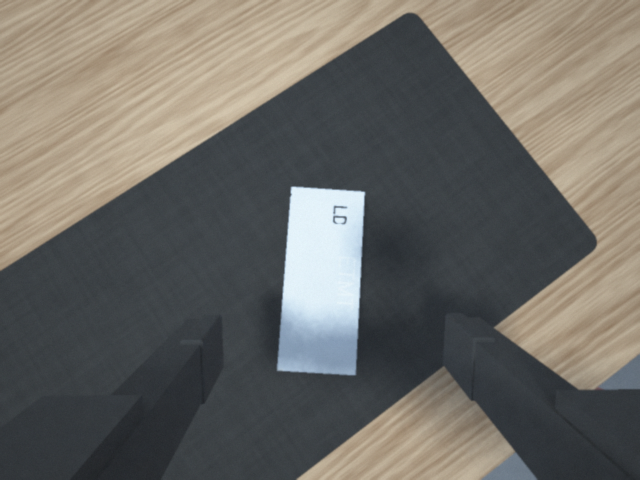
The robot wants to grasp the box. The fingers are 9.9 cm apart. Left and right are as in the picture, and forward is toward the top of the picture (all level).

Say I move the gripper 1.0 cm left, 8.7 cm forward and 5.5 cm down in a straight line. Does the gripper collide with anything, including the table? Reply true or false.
false
